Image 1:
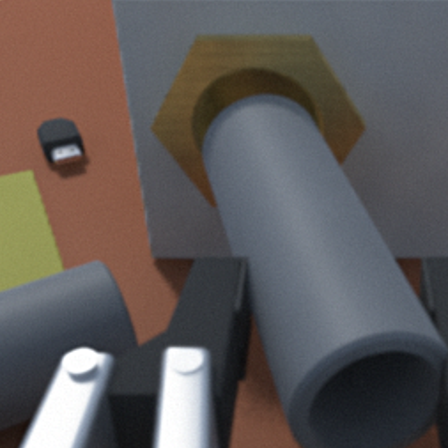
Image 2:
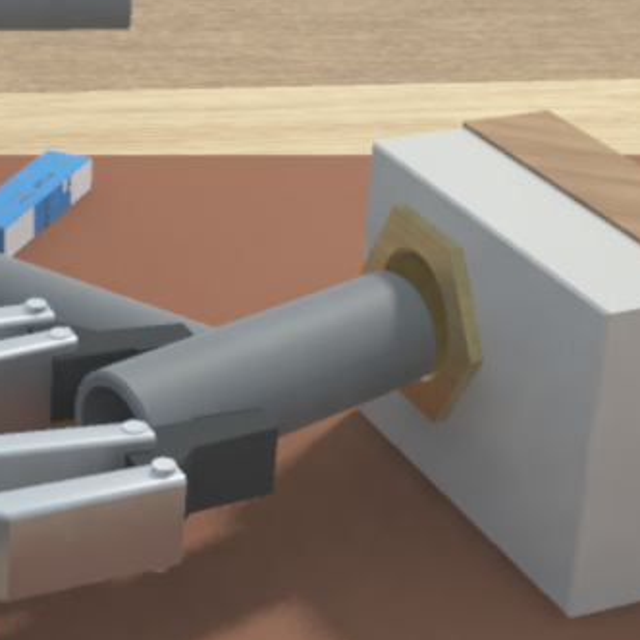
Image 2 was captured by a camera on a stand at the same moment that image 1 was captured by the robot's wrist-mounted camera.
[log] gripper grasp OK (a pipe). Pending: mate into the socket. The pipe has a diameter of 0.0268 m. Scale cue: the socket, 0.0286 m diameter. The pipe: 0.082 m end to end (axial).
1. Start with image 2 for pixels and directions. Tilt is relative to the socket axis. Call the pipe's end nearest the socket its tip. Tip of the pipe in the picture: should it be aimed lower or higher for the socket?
lower
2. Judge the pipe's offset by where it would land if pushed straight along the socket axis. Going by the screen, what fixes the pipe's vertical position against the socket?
Bring it higher
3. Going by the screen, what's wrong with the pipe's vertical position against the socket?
It's low
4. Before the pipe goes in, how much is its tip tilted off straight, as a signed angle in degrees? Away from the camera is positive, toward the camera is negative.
+14°
